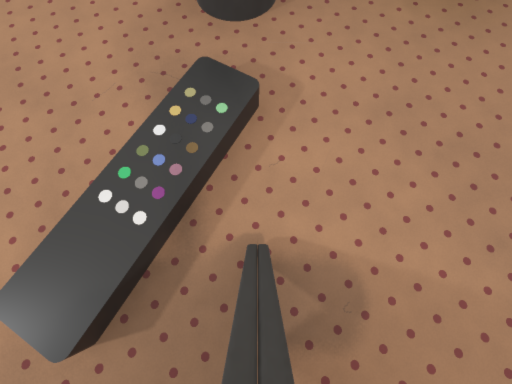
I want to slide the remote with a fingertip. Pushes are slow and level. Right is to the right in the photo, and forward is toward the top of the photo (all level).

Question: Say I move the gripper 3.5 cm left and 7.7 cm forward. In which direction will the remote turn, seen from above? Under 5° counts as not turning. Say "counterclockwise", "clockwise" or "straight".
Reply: counterclockwise

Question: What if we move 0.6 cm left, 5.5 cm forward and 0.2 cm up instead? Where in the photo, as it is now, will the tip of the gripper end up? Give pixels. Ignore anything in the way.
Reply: (247, 158)
